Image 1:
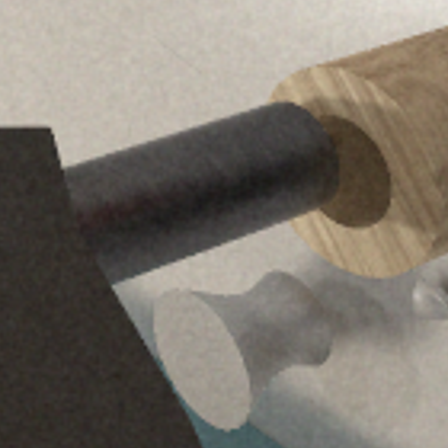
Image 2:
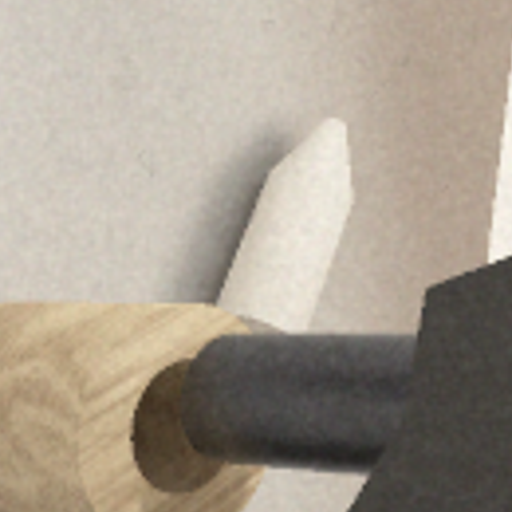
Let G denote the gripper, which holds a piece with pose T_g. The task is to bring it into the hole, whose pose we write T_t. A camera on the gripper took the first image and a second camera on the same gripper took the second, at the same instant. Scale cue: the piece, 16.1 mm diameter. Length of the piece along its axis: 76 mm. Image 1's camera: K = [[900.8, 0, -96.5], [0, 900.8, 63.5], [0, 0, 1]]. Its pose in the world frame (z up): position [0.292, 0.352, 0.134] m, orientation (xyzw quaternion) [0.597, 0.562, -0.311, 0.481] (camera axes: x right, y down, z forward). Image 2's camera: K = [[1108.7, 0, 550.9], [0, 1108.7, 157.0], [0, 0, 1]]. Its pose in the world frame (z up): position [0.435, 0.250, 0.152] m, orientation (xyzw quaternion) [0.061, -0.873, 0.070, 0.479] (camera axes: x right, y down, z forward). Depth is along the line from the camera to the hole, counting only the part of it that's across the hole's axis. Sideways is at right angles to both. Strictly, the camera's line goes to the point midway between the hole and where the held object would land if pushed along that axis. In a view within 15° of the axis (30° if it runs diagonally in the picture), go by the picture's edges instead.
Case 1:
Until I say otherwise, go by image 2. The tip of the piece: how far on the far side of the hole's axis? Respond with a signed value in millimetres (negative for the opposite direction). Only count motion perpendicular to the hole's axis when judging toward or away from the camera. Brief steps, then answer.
Image 2: tip at (225, 397), hole at (187, 425)
Image 1: tip at (301, 153), hole at (340, 171)
Let g be the gap along the axis, d the offset away from image 2's camera, and s the offset downward in image 2
s ≈ -3.9 mm
In image 2 it looks 3.9 mm out along the axis: 0.65 g + 0.76 d + 0.02 s = 3.9
In image 1 it looks 3.6 mm out along the axis: 0.73 g - 0.35 d - 0.58 s = 3.6
Solving: g = 3.1 mm, d = 2.6 mm
=> 2.6
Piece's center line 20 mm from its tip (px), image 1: (186, 191)
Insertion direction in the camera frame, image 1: [0.91, -0.23, 0.34]
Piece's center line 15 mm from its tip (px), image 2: (311, 400)
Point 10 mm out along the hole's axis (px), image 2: (243, 430)
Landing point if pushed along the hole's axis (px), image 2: (208, 395)
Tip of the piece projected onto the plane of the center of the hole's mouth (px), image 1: (317, 147)
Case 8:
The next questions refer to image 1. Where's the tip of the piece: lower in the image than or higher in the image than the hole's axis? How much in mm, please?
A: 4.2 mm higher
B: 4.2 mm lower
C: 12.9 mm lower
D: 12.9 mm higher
A
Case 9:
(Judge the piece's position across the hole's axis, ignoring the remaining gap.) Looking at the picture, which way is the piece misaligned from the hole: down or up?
Up
